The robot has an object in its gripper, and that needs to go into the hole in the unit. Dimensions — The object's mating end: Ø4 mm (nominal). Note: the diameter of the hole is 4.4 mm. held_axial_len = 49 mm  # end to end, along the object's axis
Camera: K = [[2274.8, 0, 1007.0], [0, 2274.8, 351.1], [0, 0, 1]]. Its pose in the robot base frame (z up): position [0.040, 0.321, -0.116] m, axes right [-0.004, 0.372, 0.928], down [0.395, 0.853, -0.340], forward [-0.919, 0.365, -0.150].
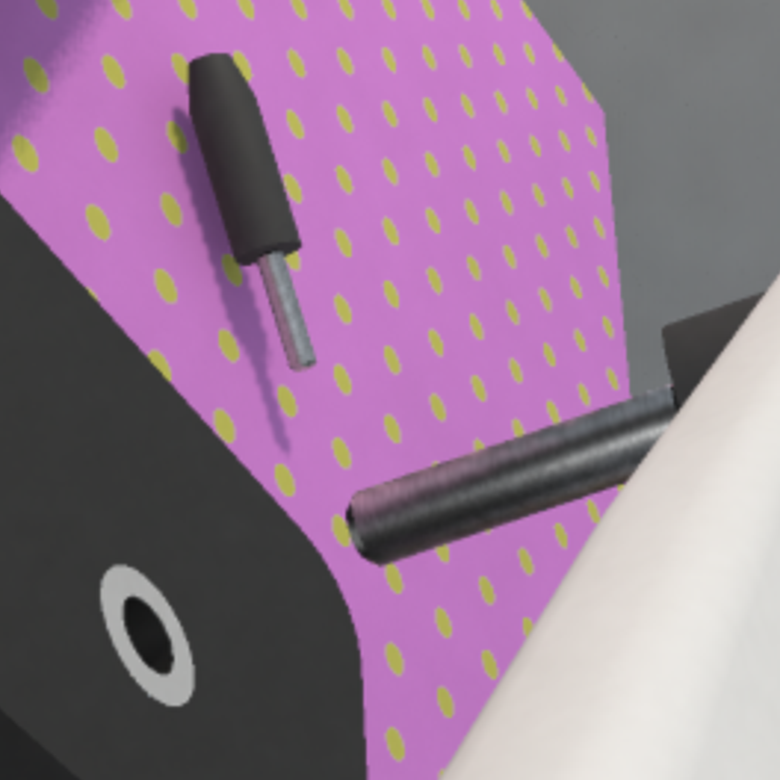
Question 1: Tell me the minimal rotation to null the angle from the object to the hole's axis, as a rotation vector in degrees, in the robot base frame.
[7, 1, 1]

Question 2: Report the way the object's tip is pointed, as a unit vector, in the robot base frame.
[0.14, -0.08, -0.99]

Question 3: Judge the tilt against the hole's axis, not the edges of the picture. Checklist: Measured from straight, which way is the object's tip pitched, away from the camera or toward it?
The tip is pitched 3° toward the camera.

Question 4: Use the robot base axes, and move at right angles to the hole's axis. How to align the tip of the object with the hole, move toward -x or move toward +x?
+x

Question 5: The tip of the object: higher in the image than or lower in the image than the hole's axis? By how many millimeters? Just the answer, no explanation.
0.1 mm higher

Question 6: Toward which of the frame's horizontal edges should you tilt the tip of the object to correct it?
Toward the bottom edge

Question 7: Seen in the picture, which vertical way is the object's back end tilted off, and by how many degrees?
Down, 7°

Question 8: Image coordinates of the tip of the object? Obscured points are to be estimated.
[357, 533]

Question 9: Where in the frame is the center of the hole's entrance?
[148, 635]

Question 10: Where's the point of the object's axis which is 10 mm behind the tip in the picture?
[545, 468]

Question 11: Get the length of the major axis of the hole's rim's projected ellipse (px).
87

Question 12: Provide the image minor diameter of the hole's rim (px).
38

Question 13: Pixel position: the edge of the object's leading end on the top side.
[348, 507]

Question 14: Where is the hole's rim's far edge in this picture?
[164, 627]

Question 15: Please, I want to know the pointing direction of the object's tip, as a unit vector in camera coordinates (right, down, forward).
[-0.95, 0.32, -0.01]

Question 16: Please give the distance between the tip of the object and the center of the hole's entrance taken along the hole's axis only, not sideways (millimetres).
11.6

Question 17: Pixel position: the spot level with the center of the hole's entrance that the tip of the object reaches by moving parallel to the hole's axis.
[152, 631]
